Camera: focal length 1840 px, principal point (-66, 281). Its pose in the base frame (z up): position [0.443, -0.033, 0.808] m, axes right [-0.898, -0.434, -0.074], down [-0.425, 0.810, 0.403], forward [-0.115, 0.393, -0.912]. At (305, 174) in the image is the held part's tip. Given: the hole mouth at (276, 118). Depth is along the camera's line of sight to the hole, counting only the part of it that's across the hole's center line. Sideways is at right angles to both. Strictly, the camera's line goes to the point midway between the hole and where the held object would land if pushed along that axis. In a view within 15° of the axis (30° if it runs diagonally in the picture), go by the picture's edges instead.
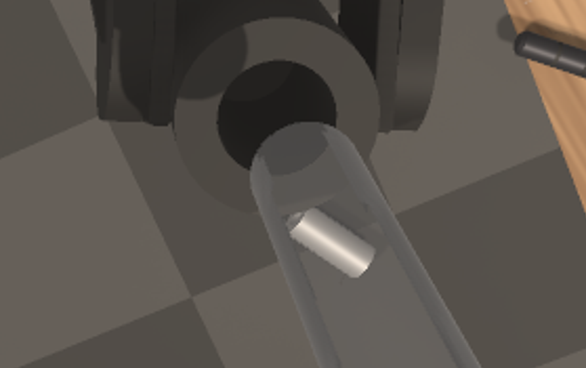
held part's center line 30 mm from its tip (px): (367, 305)
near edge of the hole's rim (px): (251, 66)
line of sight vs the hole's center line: 16 degrees
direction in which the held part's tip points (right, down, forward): [0.03, -0.38, 0.92]
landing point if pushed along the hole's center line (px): (287, 136)
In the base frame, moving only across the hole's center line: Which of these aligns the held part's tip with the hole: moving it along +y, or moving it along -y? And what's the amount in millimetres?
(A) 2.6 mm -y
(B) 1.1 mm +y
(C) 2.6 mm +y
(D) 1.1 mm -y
D
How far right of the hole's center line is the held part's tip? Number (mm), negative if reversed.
0.1
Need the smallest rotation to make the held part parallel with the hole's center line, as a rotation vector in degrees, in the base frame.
[2, 2, 0]
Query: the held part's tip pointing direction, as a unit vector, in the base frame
[0.03, 0.04, -1.00]
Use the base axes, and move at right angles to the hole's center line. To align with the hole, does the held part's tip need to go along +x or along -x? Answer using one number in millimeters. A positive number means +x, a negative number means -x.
1.8
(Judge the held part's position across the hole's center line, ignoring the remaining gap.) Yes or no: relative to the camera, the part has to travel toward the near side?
Yes
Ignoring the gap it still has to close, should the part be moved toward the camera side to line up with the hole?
Yes
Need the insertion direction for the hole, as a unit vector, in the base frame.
[-0.01, 0.08, -1.00]
